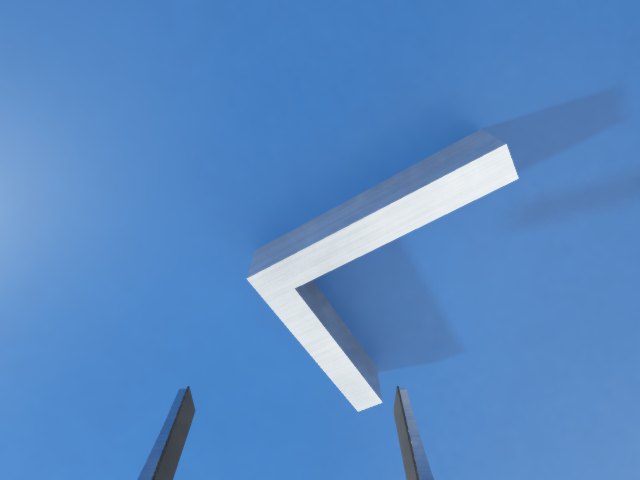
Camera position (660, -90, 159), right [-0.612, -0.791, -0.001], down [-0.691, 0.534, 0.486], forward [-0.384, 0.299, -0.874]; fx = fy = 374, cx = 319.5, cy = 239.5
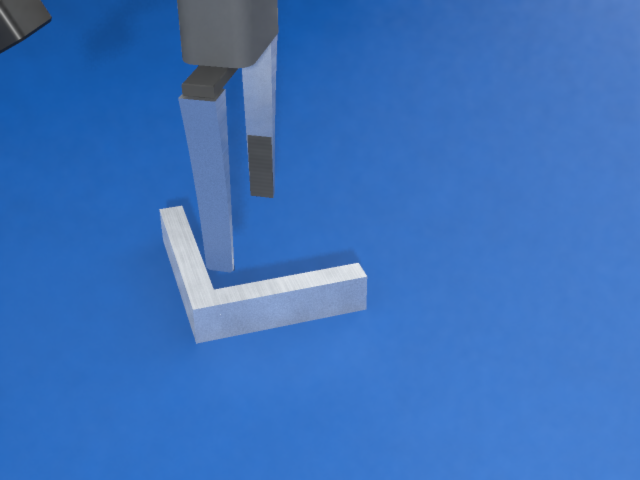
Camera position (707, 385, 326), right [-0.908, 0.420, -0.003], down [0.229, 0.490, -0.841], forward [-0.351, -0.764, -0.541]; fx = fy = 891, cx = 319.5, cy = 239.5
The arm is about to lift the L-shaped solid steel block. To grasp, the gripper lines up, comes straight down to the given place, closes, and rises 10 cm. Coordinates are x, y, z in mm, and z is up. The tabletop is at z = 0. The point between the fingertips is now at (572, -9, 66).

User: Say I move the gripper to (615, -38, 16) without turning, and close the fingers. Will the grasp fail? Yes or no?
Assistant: Yes

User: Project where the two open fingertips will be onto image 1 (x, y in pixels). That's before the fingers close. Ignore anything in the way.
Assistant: (200, 215) and (377, 215)

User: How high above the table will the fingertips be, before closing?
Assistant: 16 mm

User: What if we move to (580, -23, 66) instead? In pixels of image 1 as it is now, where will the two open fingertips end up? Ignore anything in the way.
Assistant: (202, 370) and (416, 370)

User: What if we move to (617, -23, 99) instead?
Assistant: (49, 391) and (366, 391)

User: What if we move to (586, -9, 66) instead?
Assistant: (163, 378) and (374, 378)

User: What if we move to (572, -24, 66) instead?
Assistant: (221, 381) and (430, 381)

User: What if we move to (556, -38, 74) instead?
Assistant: (277, 408) and (494, 408)

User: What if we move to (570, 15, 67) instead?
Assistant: (153, 427) and (344, 427)

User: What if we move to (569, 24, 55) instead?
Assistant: (152, 412) and (327, 412)

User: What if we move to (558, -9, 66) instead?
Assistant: (220, 418) and (414, 418)
